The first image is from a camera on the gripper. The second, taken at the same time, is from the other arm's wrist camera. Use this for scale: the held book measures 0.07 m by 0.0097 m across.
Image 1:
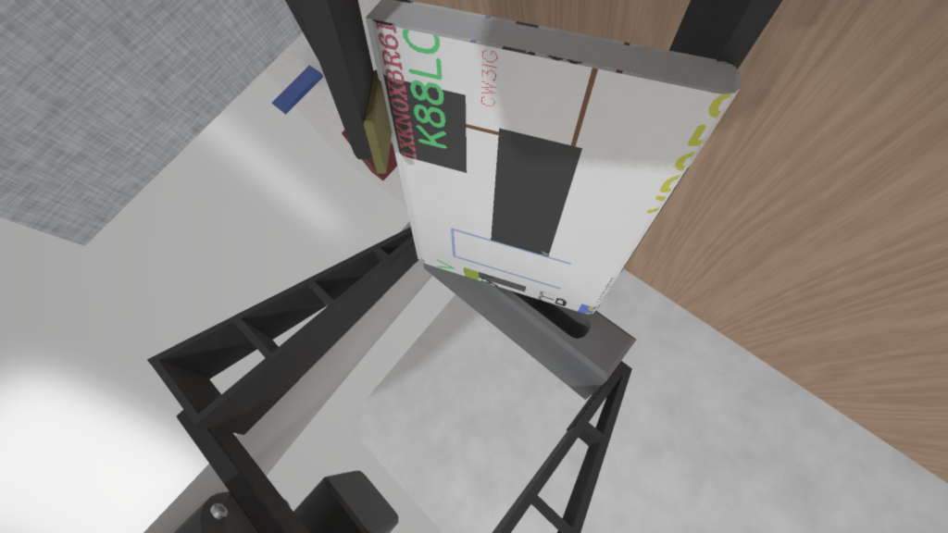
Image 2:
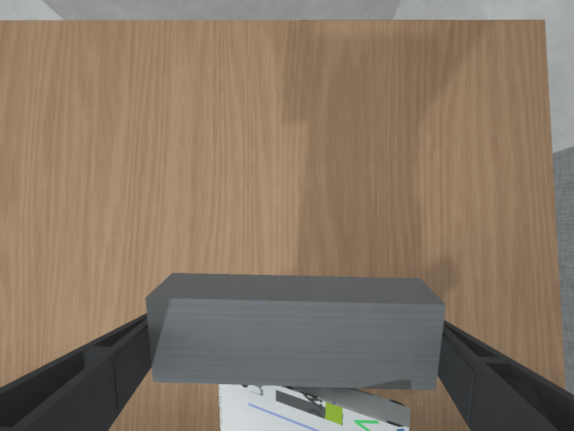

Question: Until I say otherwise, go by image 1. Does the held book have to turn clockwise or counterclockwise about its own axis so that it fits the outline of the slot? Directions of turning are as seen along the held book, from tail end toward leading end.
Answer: clockwise
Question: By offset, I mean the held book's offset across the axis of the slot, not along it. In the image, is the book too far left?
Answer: Yes
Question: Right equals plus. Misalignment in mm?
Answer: -1.6 mm
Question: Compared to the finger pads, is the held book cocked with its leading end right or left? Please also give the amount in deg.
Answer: 0°
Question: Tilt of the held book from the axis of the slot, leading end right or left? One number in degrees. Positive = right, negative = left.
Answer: 0
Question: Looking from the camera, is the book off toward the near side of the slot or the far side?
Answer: Near side
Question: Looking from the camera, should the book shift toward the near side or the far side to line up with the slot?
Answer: Far side
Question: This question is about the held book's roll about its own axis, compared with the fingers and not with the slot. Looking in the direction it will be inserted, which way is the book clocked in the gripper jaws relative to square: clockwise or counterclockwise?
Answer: Clockwise
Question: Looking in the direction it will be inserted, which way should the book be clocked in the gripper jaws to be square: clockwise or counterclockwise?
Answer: Counterclockwise
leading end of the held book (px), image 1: (506, 277)
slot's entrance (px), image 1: (511, 275)
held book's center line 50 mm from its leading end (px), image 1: (520, 189)
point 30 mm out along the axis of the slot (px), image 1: (518, 231)
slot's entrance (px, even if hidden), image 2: (303, 370)
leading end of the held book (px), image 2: (303, 382)
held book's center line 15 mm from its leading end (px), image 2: (302, 418)
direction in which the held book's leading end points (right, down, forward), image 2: [0.01, -0.98, -0.19]
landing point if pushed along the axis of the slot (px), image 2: (303, 375)
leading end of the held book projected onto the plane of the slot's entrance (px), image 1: (506, 280)
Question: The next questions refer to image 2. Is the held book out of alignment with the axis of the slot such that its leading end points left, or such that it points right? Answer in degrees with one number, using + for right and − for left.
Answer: 0
